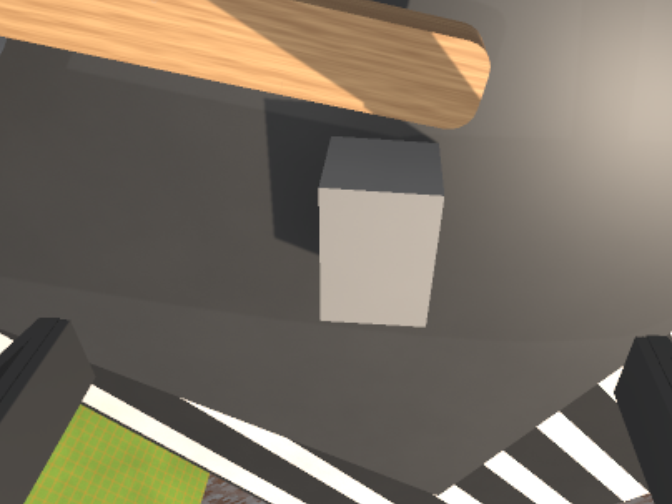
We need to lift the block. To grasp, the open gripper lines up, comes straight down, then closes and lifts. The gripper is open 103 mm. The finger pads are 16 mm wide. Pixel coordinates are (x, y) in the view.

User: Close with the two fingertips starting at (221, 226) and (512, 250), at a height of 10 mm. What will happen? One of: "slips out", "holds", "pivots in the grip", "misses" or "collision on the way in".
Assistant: holds
